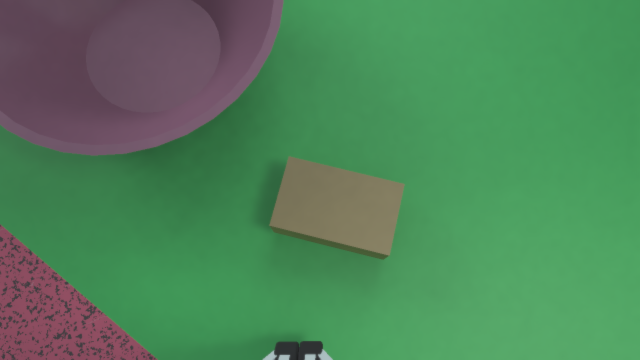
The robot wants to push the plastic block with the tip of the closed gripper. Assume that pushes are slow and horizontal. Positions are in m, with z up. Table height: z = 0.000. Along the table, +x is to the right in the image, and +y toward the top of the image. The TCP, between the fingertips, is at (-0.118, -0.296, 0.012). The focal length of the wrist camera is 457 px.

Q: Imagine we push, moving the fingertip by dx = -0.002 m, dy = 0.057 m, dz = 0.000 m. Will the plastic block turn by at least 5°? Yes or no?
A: Yes
